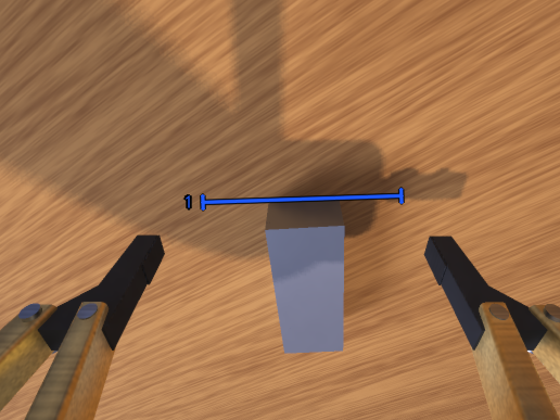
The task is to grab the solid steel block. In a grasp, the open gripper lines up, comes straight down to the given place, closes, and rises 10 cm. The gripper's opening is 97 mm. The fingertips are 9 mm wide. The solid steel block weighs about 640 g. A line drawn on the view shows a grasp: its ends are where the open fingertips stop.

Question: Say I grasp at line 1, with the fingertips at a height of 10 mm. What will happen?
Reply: The fingers miss it, and close on air.
